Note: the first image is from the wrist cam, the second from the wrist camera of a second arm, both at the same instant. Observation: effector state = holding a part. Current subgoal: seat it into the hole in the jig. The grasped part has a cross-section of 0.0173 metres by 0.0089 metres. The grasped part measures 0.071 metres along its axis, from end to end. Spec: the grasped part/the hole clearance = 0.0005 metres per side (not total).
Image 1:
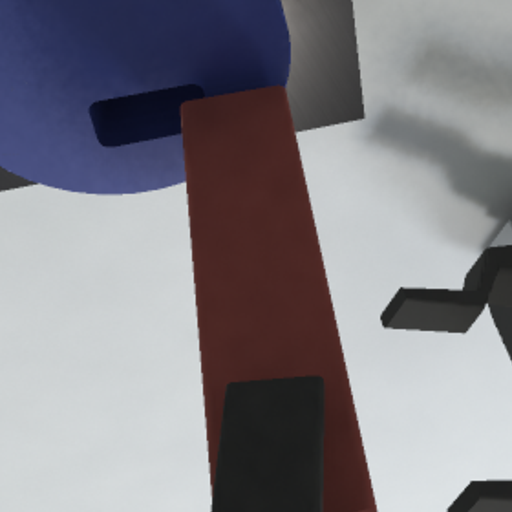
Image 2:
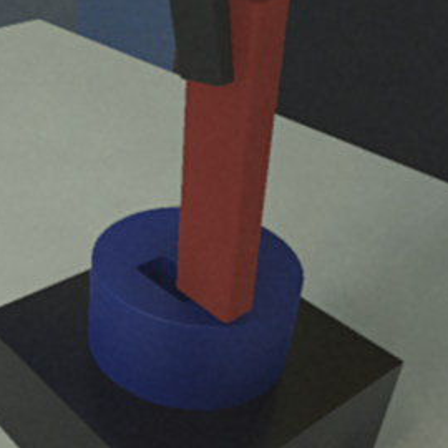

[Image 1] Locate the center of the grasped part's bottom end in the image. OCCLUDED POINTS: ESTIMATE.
(236, 112)
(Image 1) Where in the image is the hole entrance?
(150, 116)
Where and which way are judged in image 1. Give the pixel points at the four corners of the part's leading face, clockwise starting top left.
(178, 102), (285, 83), (290, 122), (187, 141)
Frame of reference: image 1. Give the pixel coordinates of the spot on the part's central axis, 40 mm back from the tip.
(265, 309)
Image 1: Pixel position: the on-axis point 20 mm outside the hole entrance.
(152, 196)
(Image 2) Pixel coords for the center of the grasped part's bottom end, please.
(213, 296)
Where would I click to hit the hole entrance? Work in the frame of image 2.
(173, 278)
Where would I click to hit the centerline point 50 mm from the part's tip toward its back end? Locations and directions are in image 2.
(229, 98)
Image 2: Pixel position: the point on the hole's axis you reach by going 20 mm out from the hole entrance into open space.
(181, 208)
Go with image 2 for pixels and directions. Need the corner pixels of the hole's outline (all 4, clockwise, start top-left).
(133, 267), (163, 254), (213, 289), (184, 304)
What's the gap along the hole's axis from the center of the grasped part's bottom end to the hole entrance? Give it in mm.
3.1 mm
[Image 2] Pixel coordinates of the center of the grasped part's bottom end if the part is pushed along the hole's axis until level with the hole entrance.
(211, 307)
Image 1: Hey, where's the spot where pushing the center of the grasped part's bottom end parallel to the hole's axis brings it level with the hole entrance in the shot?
(234, 101)
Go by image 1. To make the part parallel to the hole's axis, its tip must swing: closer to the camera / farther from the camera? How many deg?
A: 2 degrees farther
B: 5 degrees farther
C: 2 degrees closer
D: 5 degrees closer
B
